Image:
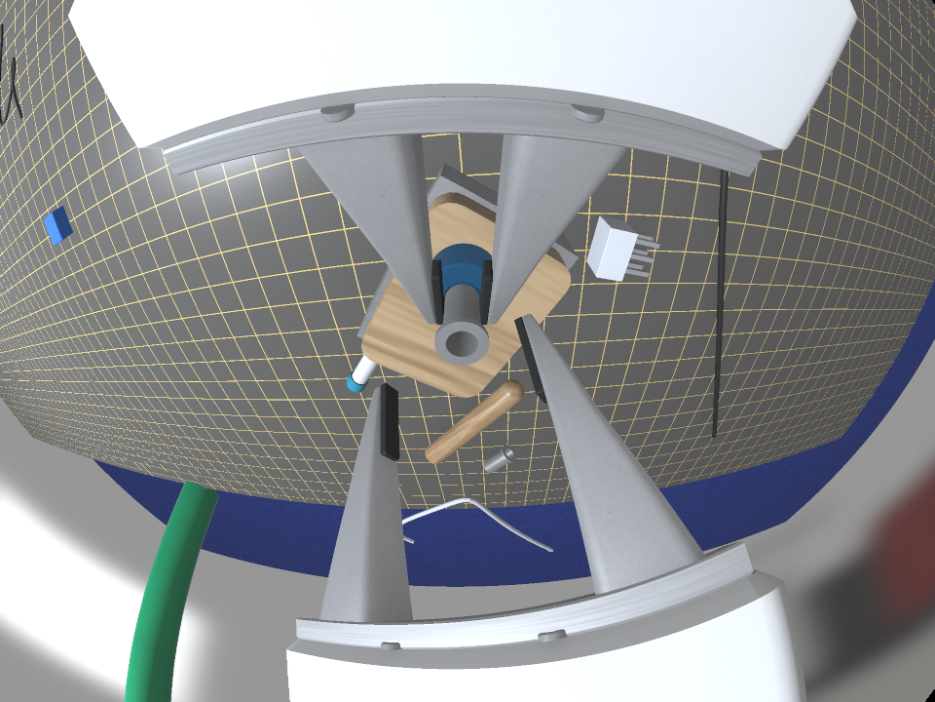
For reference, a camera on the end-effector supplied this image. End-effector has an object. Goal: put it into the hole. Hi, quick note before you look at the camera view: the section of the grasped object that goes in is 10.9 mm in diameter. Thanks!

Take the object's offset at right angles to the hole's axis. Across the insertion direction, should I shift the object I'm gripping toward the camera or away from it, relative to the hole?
I should shift it away from the camera.
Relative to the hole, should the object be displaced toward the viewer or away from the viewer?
Away from the viewer
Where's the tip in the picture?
(462, 299)
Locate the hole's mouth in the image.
(463, 299)
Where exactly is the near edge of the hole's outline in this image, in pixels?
(463, 281)
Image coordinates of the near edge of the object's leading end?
(462, 284)
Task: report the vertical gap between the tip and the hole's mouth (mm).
3.3 mm
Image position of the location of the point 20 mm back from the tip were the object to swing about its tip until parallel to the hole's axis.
(461, 336)
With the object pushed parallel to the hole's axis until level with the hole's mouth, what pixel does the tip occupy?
(462, 293)
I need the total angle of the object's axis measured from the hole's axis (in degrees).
1°
